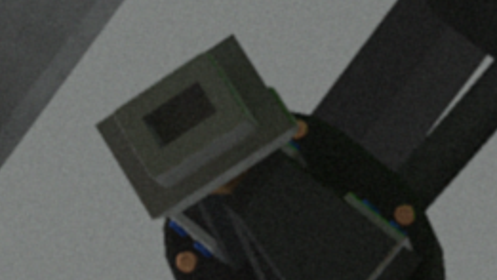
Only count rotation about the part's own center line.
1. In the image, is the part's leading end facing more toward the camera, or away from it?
toward
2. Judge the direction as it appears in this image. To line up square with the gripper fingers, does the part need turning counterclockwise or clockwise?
counterclockwise
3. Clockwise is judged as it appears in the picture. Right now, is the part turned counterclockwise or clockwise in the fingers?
clockwise
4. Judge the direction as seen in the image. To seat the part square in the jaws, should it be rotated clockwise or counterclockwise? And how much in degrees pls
counterclockwise, 18°
